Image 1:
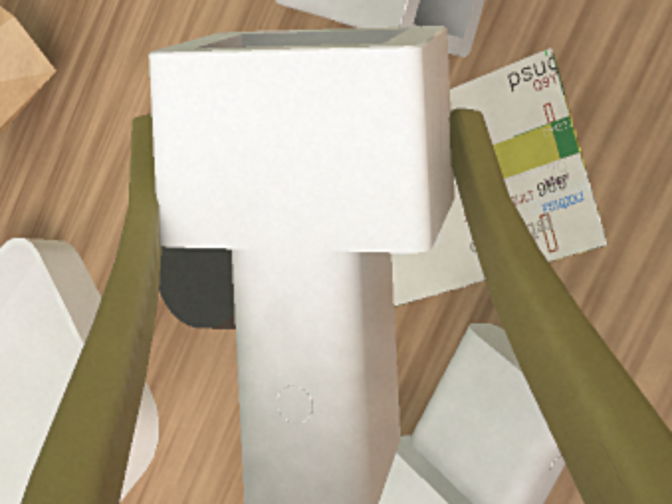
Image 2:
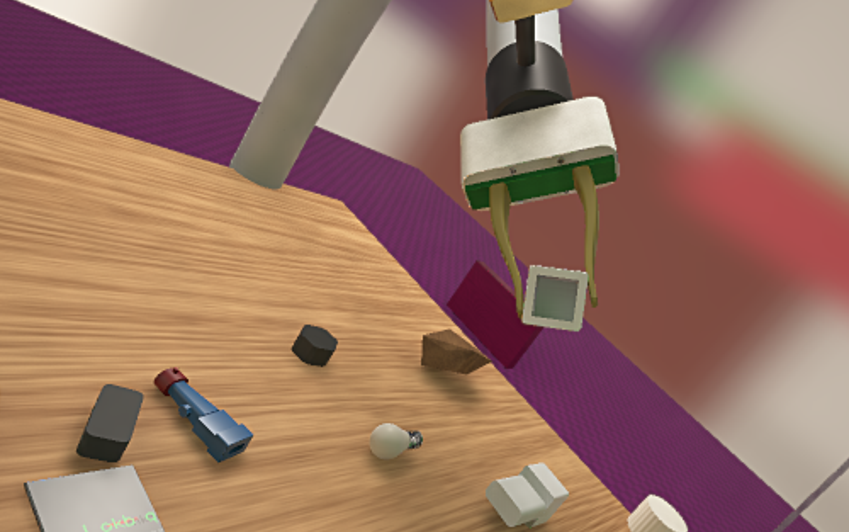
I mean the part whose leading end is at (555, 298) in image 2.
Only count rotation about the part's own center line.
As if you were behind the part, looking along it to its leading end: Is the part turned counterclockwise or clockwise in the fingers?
Counterclockwise
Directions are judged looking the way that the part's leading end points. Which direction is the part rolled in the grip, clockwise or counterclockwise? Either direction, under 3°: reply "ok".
Counterclockwise
